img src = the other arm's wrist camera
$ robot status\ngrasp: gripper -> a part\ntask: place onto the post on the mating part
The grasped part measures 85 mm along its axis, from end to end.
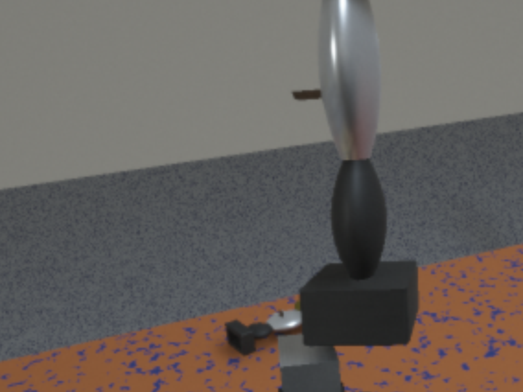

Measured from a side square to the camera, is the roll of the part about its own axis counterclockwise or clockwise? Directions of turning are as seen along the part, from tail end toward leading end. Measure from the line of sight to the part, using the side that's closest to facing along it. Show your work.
Across its leading end, its midline runs from (317, 326) to (414, 324)
Square to the camera, that would run from (316, 328) to (414, 322)
So it's rolled about 9° clockwise
Final answer: clockwise

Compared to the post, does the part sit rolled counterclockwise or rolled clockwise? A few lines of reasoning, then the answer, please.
Across its leading end, its midline runs from (317, 326) to (414, 324)
Matched to the post, that would run from (316, 329) to (413, 320)
So it's rolled about 17° clockwise
Final answer: clockwise

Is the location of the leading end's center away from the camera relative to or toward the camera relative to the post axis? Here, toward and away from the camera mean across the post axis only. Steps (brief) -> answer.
Leading end at (365, 325), post at (306, 347)
Gap along the axis ≈ 2.1 mm
Pushed straight on, it lands at (366, 335)
Its miss has a component of 7.8 px away from the camera
Scale that way ≈ 1.51 px/mm
Offset = 7.8 / 1.51 = 5.2 mm
Final answer: away

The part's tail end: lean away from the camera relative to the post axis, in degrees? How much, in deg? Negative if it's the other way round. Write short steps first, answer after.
If it were straight, the part would be seen about 74° from end-on
It's seen about 75° from end-on
Its tail end leans 75 - 74 = 1° away from the camera, so its leading end points toward the camera
Final answer: 1

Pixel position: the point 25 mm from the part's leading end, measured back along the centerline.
(358, 200)

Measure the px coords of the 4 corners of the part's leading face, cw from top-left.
(331, 309), (419, 307), (409, 345), (301, 347)

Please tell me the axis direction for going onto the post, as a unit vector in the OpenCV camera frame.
[0.06, 0.96, 0.26]

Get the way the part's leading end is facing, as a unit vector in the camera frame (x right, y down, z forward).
[0.06, 0.97, 0.25]

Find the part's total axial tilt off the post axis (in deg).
1
